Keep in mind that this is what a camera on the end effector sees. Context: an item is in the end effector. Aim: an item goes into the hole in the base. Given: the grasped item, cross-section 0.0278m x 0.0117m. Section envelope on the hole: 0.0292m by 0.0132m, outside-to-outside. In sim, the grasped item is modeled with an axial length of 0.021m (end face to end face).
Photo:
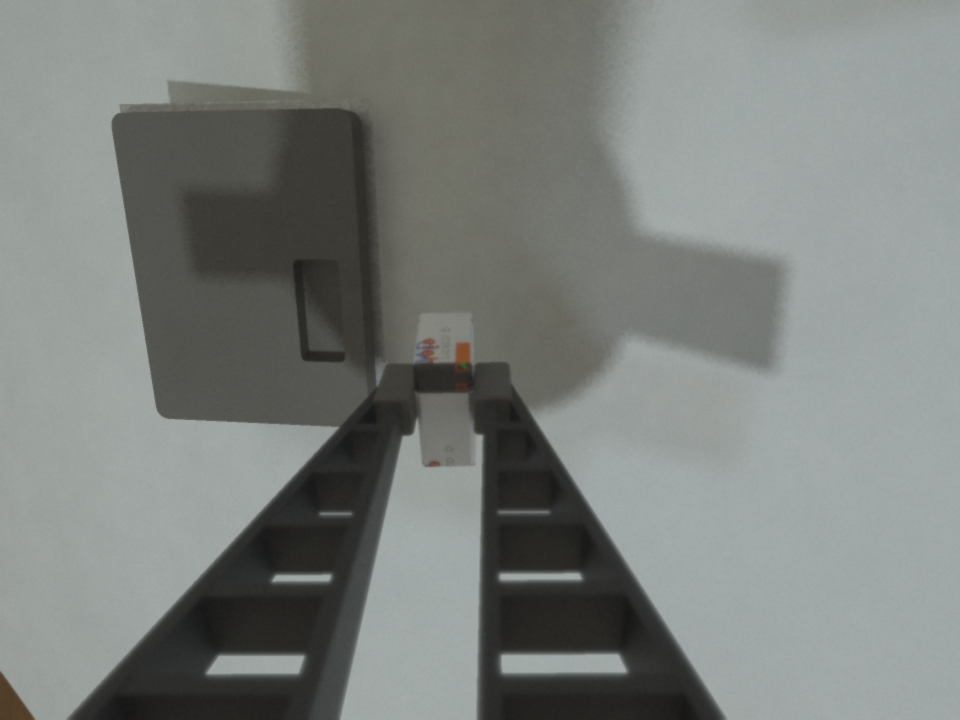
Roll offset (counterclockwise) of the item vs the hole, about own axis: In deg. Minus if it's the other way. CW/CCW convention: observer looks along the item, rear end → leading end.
-1

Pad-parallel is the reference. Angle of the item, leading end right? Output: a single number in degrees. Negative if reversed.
-1

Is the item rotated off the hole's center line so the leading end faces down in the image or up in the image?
Up

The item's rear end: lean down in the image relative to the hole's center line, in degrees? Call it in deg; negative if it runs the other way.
+18

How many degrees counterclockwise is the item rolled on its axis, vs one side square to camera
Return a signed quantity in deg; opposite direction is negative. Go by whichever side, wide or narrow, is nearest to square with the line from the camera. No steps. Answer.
+5

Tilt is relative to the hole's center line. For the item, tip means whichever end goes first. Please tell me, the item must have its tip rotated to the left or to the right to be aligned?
To the right.

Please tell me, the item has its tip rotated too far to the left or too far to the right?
Too far to the left.

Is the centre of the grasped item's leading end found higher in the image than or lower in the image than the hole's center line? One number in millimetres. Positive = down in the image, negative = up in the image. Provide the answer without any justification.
+4.6

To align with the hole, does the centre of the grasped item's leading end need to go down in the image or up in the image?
Up

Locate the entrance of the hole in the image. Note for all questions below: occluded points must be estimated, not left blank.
(319, 311)

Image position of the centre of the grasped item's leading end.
(449, 362)

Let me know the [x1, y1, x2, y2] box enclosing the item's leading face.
[424, 313, 471, 406]

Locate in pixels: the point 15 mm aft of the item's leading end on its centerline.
(446, 402)

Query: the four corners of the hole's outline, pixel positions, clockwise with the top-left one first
(292, 259), (338, 259), (345, 362), (301, 361)

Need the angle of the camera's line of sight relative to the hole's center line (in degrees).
25

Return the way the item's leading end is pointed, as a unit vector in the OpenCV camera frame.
[-0.01, -0.57, 0.82]

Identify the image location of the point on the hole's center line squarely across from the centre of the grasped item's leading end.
(276, 336)

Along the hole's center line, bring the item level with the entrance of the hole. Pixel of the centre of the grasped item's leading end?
(467, 333)

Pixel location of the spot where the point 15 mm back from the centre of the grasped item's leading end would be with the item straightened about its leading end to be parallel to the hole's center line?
(435, 382)
